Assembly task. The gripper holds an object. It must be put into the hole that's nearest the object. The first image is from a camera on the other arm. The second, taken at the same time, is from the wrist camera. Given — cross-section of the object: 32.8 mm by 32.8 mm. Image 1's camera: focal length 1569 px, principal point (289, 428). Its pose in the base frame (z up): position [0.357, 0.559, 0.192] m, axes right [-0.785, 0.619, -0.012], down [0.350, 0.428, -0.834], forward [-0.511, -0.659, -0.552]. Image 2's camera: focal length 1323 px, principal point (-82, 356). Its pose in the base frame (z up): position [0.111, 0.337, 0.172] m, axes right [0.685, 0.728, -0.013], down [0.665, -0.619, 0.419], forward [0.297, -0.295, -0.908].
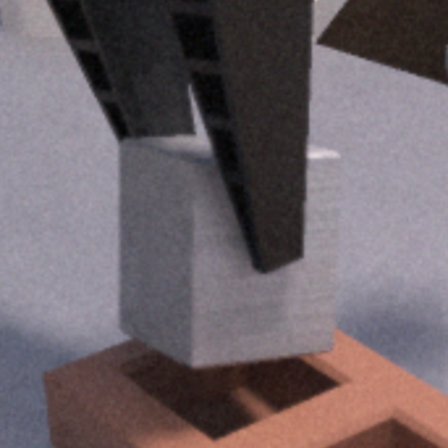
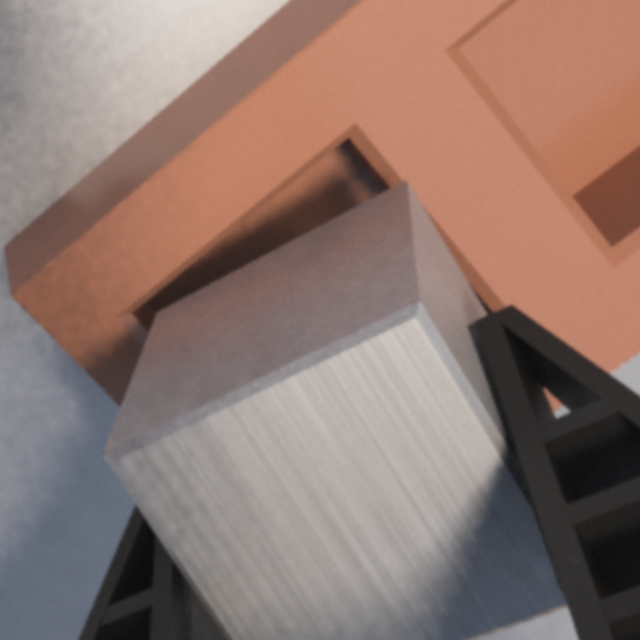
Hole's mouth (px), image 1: (232, 373)
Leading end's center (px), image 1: (225, 343)
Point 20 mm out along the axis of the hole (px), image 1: (229, 289)
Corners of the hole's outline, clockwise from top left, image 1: (122, 367), (247, 318), (343, 379), (214, 435)
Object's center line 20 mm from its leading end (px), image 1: (226, 248)
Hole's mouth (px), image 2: (320, 324)
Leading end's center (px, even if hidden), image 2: (346, 358)
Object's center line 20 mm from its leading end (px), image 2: (344, 430)
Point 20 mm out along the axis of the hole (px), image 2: (367, 395)
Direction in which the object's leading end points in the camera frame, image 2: [0.29, -0.38, 0.87]
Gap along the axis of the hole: 7.9 mm
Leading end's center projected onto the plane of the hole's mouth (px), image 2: (328, 332)
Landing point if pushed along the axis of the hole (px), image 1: (226, 376)

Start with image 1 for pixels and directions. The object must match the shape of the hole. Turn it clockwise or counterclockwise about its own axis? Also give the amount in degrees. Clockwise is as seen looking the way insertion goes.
7 degrees counterclockwise

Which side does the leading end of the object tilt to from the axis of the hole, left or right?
Left

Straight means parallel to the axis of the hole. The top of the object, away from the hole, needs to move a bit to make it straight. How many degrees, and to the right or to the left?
3° to the left

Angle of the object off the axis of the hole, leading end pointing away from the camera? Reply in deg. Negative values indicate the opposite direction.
-16

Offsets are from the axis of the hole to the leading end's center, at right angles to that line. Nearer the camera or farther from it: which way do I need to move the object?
Farther from it.

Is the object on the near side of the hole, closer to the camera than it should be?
Yes

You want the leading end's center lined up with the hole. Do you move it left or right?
Right

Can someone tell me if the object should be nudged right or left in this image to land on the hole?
It should be nudged right.
